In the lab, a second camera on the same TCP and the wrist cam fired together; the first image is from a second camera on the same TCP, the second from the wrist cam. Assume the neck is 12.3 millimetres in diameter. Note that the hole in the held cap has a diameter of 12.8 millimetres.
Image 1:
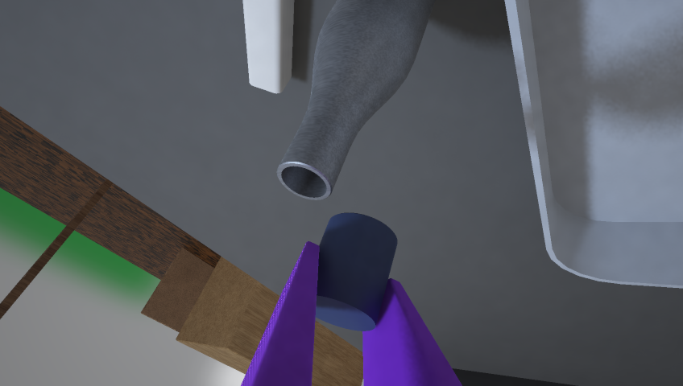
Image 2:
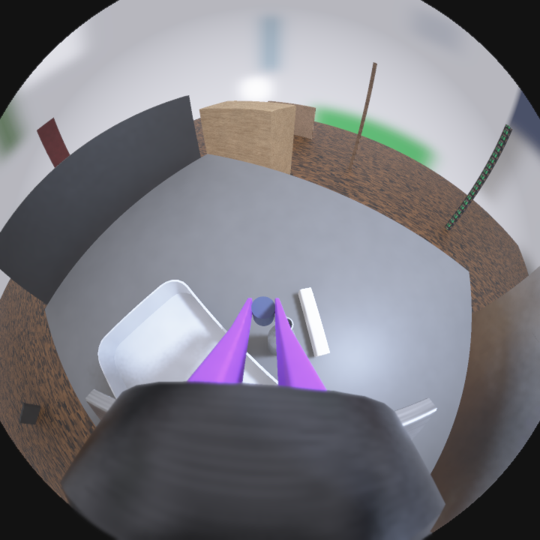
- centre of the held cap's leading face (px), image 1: [362, 233]
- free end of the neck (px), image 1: [303, 182]
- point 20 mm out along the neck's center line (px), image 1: [263, 268]
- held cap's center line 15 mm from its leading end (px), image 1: [342, 295]
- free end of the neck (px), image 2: [285, 324]
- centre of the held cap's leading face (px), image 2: [263, 316]
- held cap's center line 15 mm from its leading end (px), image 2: [263, 309]
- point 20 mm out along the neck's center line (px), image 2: [288, 316]
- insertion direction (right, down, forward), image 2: [-0.01, 0.52, 0.85]
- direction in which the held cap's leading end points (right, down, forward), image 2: [-0.01, 0.52, 0.85]
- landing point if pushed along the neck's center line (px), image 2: [263, 316]
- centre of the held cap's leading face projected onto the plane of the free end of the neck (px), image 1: [364, 226]

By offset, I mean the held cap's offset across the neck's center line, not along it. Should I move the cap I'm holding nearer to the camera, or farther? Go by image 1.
I should move it nearer.

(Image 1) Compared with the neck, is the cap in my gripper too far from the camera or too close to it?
It's too far from the camera.

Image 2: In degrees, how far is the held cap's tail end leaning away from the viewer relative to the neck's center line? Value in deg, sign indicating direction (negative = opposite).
0

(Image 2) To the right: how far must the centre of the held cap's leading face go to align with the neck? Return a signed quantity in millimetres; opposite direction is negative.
17.0

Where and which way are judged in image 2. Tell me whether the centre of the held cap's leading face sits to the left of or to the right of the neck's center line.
left
